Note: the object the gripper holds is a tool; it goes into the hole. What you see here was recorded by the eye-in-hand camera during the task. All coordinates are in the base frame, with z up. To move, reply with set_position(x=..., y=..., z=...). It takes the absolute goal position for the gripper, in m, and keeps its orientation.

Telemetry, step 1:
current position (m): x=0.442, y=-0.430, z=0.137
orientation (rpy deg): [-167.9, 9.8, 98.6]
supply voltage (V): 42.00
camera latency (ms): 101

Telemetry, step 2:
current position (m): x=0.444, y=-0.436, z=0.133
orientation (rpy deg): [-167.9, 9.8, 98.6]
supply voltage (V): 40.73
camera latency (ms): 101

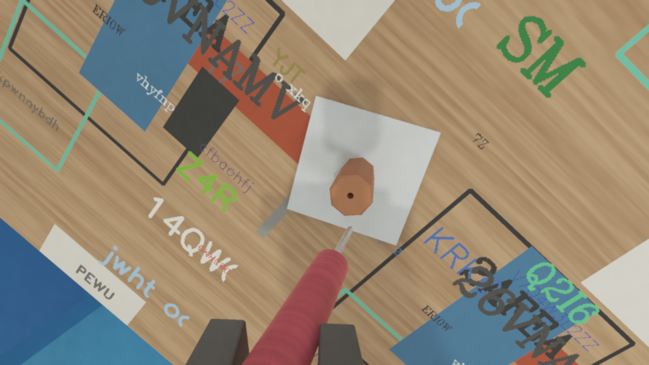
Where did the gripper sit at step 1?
x=0.442, y=-0.430, z=0.137
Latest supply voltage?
40.73 V
